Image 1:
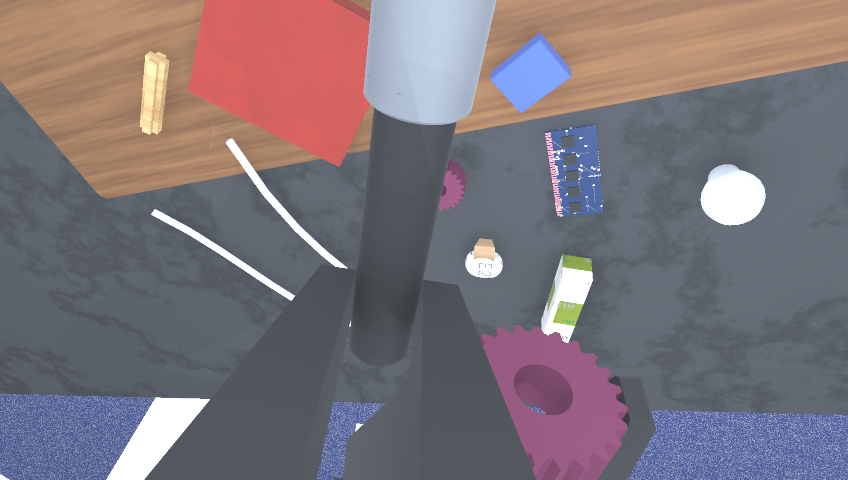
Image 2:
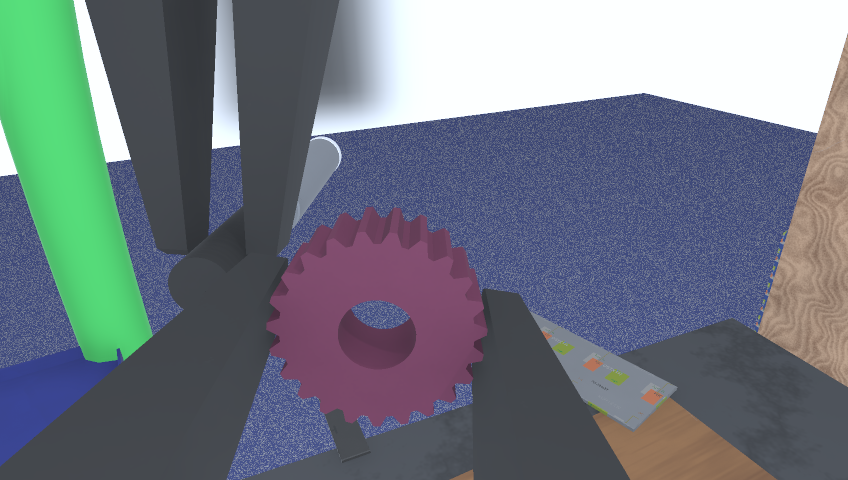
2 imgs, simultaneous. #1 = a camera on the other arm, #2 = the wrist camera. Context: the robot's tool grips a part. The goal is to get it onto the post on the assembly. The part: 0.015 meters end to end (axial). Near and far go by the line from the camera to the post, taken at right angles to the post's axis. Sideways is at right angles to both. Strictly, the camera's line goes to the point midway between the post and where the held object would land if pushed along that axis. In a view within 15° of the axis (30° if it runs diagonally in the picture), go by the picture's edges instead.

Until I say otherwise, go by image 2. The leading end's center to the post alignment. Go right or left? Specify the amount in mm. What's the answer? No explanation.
34.4 mm left

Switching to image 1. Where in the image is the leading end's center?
[543, 388]

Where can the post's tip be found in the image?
[379, 341]

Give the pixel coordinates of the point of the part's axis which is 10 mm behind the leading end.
[531, 413]

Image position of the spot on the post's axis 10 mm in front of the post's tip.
[374, 369]

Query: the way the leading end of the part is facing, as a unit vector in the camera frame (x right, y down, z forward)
[0.16, -0.78, -0.61]

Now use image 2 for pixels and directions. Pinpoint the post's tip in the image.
[200, 287]

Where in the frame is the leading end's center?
[382, 298]

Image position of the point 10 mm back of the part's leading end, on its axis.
[379, 322]

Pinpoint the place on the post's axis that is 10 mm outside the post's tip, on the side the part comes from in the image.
[180, 308]

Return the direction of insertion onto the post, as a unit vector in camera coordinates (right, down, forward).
[0.00, -0.34, 0.94]

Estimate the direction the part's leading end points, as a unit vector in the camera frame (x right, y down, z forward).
[0.00, -0.34, 0.94]

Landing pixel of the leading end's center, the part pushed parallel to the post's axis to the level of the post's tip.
[384, 288]

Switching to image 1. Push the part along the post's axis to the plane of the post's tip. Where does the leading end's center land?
[549, 375]

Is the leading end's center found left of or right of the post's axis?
Right

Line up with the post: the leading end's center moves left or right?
Left
